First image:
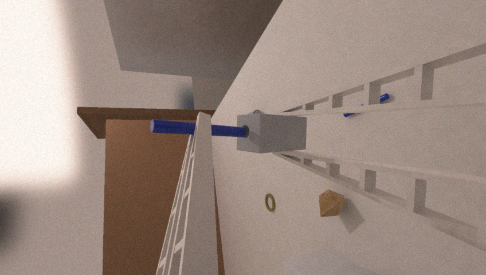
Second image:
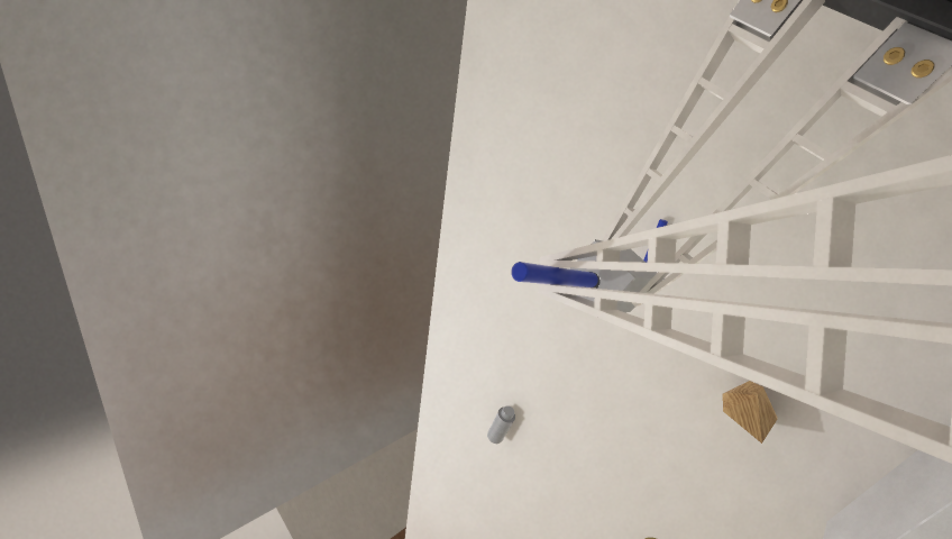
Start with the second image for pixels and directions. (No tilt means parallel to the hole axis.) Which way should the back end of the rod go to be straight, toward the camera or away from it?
Toward the camera, by 2.2°.
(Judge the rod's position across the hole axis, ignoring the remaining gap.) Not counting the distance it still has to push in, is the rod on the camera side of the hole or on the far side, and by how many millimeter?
On the camera side, 1.2 mm.
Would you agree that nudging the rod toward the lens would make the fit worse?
Yes
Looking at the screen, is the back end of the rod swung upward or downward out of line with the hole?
upward
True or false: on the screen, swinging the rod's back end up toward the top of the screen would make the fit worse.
True
